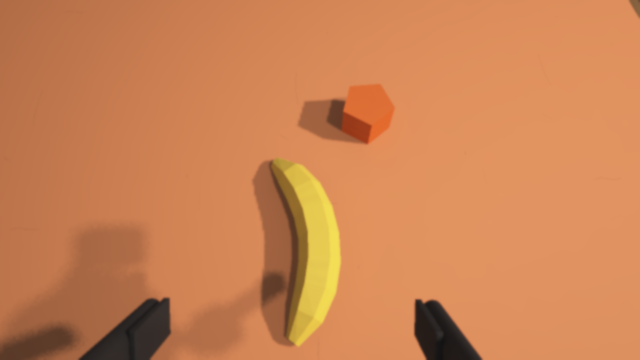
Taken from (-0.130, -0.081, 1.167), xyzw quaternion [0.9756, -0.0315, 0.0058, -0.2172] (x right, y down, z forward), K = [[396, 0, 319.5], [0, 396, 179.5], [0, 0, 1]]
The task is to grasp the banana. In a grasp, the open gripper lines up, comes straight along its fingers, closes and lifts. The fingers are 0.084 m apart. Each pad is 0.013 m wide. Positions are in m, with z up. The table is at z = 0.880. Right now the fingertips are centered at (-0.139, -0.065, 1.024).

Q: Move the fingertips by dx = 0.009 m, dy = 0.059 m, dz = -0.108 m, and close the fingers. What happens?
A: The fingers miss it, and close on air.
